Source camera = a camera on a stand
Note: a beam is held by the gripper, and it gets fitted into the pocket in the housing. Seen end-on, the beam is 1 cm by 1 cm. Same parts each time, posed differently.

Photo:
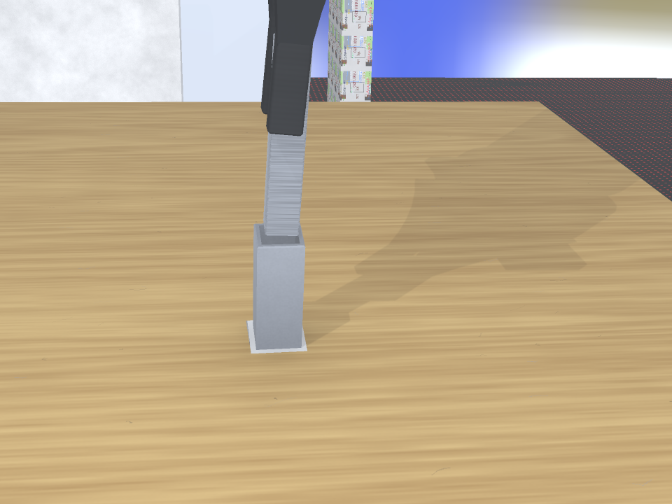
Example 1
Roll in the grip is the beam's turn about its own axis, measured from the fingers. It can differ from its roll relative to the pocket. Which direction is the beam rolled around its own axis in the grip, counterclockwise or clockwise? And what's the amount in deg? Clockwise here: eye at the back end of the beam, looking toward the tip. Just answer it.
0.1 degrees clockwise
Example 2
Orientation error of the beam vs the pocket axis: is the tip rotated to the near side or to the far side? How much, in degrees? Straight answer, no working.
1.0 degrees to the near side
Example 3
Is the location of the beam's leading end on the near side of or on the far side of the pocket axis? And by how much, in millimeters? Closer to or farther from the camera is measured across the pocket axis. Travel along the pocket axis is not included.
1.4 mm to the far side
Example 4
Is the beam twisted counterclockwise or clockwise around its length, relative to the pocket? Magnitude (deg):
0.9 degrees clockwise
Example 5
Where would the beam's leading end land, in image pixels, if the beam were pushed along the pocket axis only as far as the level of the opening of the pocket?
[280, 232]
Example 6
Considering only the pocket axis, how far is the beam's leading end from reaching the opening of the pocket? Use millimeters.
1.6 mm

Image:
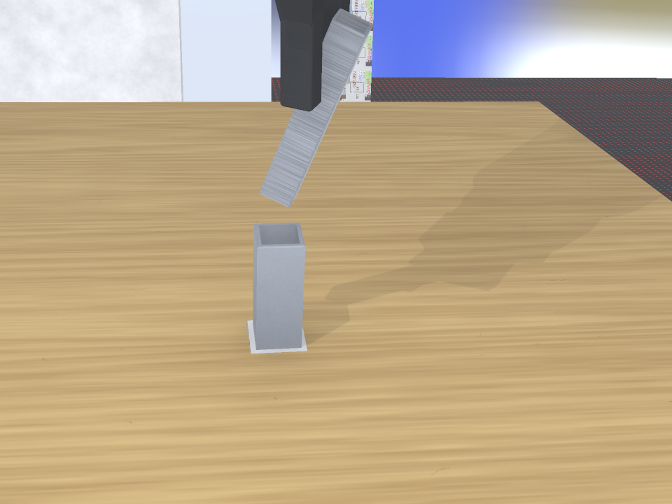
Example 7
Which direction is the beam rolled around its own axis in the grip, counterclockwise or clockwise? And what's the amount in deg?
8.7 degrees counterclockwise
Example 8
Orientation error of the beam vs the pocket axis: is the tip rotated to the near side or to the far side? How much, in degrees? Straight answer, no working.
5.0 degrees to the far side
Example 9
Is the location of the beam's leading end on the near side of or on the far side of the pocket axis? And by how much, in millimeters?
4.9 mm to the far side
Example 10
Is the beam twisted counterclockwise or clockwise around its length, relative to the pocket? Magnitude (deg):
21.0 degrees clockwise
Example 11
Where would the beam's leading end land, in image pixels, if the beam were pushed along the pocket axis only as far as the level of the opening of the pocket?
[277, 225]
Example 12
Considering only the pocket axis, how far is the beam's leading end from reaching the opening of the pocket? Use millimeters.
11.4 mm

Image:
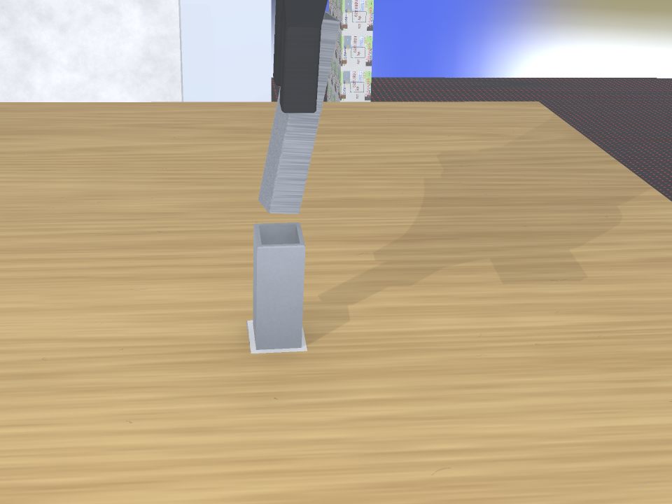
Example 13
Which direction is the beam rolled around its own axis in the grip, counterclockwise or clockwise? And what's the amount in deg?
14.5 degrees counterclockwise
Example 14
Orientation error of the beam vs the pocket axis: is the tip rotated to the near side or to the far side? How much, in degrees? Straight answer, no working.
6.6 degrees to the near side
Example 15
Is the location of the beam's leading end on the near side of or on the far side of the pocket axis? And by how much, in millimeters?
3.8 mm to the far side
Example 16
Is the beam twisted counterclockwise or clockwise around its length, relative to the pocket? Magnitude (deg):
15.5 degrees counterclockwise
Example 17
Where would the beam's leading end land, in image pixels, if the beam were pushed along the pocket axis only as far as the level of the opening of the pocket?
[278, 227]
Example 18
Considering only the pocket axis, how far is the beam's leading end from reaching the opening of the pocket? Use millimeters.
7.4 mm

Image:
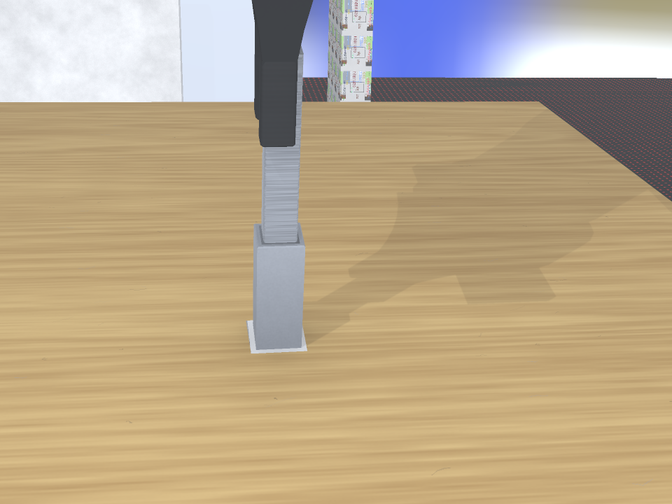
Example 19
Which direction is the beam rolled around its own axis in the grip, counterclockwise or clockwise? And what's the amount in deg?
0.0 degrees
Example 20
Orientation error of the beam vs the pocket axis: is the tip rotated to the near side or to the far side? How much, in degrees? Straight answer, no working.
0.0 degrees
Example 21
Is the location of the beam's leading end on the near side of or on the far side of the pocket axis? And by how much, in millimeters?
0.0 mm
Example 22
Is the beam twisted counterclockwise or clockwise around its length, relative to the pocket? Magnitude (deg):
0.0 degrees
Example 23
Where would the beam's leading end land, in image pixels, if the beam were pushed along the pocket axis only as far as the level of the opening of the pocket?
[279, 234]
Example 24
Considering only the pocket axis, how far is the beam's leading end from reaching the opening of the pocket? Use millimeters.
0.2 mm

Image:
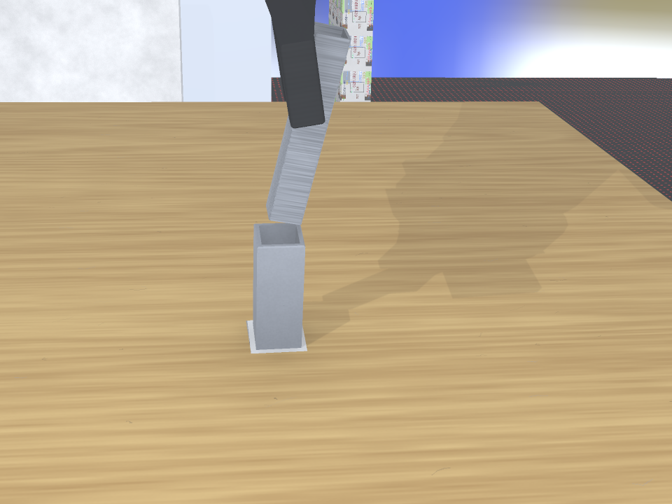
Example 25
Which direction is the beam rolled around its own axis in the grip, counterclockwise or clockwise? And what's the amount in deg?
0.8 degrees counterclockwise
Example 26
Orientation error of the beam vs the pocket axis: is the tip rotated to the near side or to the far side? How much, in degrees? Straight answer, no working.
1.9 degrees to the near side
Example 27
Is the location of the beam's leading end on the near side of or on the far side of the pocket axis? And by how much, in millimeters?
3.5 mm to the far side
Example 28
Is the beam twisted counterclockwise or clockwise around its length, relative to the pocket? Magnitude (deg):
1.0 degrees counterclockwise
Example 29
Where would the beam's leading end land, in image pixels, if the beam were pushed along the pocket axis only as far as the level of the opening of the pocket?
[283, 228]
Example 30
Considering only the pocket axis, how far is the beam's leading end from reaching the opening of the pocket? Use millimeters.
4.8 mm

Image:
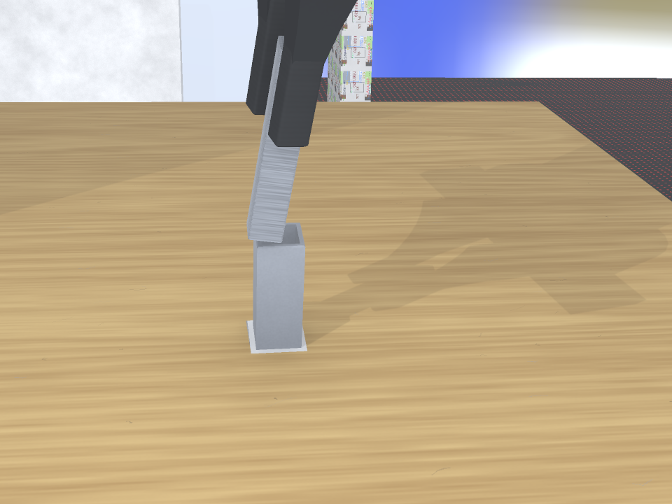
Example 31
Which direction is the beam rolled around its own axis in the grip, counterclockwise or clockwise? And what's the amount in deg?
16.0 degrees clockwise
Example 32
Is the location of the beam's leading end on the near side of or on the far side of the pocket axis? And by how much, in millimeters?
5.7 mm to the near side
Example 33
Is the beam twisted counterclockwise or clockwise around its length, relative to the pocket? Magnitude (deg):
1.3 degrees clockwise
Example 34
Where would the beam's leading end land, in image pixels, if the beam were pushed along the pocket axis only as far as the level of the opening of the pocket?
[264, 244]
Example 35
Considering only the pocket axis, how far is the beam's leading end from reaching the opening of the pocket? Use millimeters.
4.0 mm

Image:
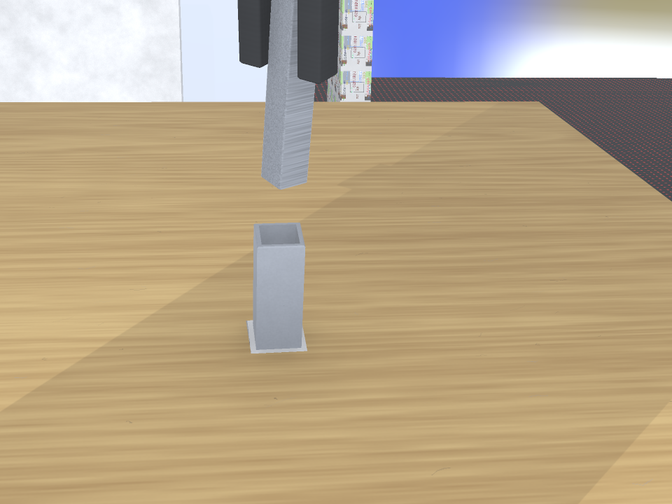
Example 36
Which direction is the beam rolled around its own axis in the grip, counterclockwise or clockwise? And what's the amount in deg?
19.2 degrees clockwise
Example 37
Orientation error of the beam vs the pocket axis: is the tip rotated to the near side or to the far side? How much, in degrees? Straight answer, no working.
0.4 degrees to the near side
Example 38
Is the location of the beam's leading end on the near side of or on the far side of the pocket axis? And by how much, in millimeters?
1.2 mm to the far side
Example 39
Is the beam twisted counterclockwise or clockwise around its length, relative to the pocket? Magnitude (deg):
30.2 degrees counterclockwise
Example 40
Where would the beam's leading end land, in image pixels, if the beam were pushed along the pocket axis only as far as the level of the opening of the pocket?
[282, 232]
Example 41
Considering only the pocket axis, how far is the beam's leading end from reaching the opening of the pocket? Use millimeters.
18.1 mm
